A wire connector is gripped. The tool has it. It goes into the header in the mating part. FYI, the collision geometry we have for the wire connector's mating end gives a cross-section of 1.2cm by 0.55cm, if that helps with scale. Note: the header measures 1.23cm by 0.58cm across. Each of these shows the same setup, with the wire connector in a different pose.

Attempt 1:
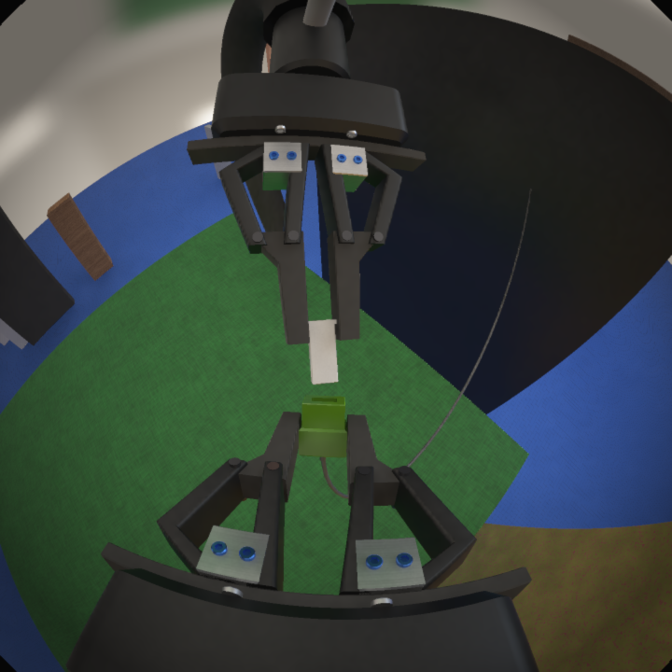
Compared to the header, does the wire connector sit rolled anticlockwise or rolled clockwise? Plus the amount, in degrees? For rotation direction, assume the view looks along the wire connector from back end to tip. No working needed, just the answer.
Anticlockwise, 11°
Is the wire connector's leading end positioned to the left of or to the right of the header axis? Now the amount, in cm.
Left, 0.01 cm
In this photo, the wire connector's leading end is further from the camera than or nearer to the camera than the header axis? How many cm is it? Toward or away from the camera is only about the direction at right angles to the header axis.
Nearer, 0.35 cm
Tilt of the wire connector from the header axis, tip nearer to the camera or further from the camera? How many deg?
Nearer, 1°
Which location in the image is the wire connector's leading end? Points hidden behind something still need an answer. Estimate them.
[324, 382]

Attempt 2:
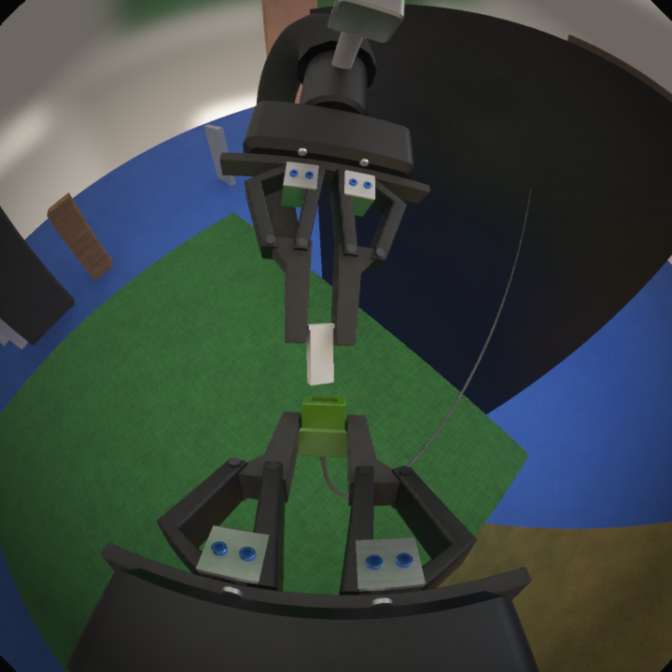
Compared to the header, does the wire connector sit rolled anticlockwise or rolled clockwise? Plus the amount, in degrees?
Anticlockwise, 27°
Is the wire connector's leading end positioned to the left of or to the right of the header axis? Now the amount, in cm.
Left, 0.21 cm
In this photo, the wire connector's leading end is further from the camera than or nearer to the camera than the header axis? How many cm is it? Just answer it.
Further, 0.29 cm
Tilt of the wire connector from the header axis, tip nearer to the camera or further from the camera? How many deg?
Further, 2°
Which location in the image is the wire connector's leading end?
[320, 382]

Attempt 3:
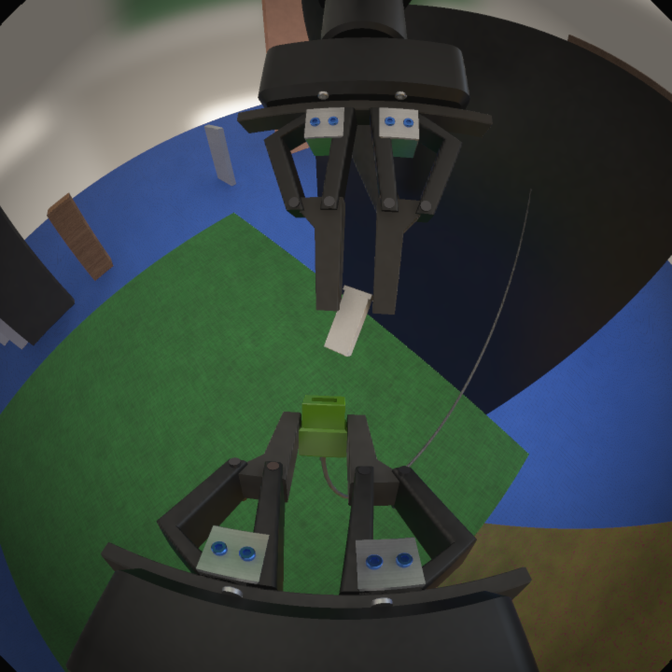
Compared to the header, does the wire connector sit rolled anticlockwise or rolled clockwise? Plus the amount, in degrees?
Clockwise, 24°
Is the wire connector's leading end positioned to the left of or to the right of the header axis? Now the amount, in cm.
Right, 0.53 cm
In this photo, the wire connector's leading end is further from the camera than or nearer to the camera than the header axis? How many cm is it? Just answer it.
Nearer, 0.60 cm
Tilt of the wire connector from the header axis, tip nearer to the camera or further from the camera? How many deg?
Further, 1°
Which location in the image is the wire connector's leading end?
[337, 351]

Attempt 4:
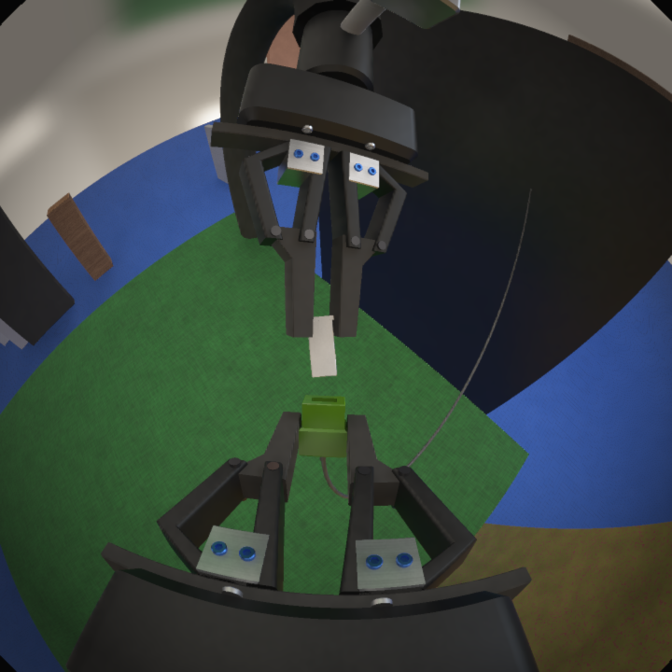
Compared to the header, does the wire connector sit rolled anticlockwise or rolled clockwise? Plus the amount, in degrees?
Clockwise, 1°
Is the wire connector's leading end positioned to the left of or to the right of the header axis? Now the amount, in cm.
Left, 0.01 cm
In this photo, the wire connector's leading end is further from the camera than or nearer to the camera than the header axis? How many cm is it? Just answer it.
Further, 0.33 cm
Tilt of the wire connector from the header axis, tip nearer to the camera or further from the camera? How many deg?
Nearer, 6°
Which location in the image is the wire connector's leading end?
[324, 375]
